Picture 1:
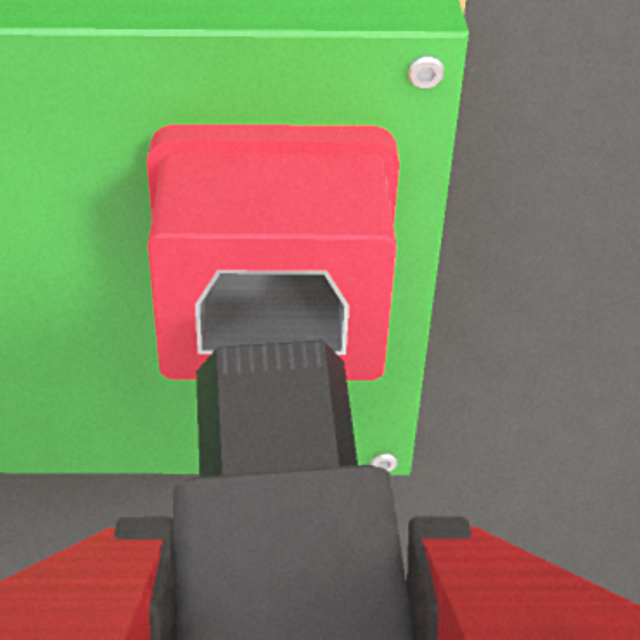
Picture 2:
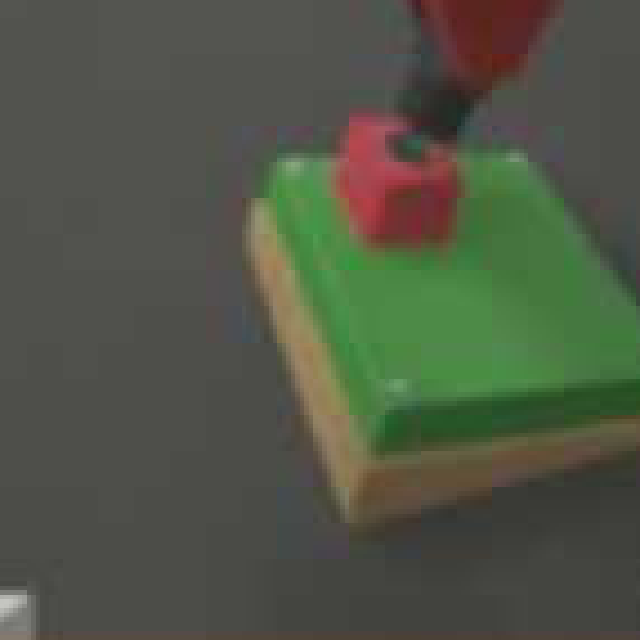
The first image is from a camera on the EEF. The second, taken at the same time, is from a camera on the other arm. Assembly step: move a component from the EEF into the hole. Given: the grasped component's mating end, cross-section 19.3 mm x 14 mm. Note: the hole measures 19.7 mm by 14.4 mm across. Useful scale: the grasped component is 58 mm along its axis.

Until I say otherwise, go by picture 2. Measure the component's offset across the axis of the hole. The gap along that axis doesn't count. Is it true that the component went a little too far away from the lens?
Yes

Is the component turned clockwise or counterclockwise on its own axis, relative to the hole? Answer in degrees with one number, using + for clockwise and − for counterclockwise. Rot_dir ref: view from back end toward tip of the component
-0.6

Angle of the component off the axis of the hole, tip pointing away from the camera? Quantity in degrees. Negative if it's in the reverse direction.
-12.1
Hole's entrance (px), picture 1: (272, 313)
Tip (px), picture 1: (270, 369)
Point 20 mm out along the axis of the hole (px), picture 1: (270, 426)
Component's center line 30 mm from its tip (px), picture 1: (289, 602)
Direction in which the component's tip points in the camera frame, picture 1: [-0.08, -0.80, 0.60]
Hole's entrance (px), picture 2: (407, 148)
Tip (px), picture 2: (420, 124)
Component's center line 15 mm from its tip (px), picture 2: (443, 82)
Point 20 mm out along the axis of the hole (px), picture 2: (425, 94)
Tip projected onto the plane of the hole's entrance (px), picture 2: (413, 148)
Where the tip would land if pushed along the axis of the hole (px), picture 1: (270, 322)
